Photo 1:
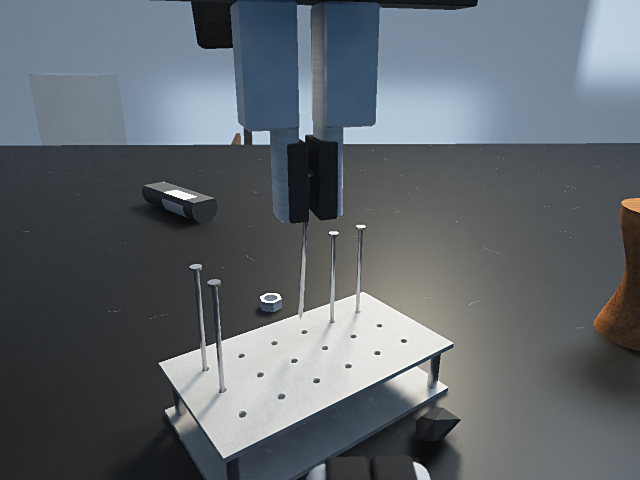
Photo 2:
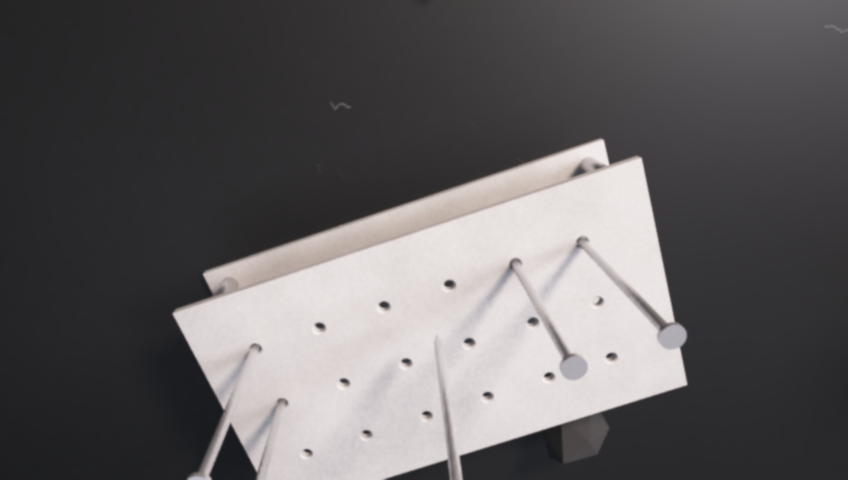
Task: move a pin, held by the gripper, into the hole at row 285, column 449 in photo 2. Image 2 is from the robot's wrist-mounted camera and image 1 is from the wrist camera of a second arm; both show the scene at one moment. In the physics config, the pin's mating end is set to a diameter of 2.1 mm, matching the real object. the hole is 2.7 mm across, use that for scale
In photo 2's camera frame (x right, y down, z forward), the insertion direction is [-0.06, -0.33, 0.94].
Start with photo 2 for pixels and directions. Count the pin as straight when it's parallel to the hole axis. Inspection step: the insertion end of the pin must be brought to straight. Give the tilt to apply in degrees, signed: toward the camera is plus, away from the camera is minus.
-9.6°
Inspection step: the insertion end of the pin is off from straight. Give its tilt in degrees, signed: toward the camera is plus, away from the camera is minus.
9.6°
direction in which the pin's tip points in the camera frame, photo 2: [-0.06, -0.48, 0.87]
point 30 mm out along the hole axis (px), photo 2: (464, 347)
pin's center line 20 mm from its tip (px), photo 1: (302, 283)
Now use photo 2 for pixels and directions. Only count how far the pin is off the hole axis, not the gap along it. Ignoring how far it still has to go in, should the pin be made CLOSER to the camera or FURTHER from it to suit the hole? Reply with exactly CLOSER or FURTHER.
CLOSER
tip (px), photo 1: (300, 319)
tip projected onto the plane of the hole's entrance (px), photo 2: (433, 312)
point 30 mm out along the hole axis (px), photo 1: (303, 275)
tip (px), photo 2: (437, 334)
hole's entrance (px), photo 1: (304, 331)
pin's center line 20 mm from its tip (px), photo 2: (445, 396)
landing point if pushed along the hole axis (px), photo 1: (300, 340)
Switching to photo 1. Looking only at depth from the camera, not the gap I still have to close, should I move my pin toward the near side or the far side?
Toward the far side.
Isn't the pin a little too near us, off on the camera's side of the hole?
Yes
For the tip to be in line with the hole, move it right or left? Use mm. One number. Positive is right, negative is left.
1.8
